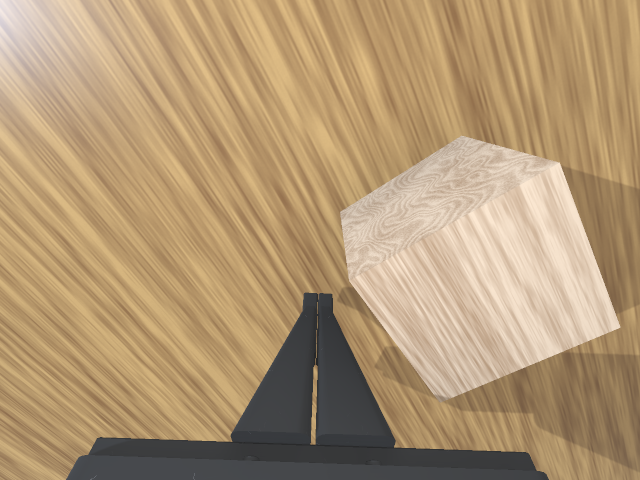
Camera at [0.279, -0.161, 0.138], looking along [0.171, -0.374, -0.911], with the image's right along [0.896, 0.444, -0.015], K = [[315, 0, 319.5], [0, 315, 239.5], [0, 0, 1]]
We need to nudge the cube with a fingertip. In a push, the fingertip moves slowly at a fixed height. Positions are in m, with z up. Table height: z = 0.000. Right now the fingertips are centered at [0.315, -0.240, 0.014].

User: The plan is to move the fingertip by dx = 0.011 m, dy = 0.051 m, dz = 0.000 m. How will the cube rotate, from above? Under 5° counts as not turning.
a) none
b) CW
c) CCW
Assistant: b

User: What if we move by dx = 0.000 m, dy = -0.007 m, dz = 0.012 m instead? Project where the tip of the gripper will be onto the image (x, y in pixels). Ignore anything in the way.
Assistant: [310, 326]

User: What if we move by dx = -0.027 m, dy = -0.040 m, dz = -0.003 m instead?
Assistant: [236, 334]
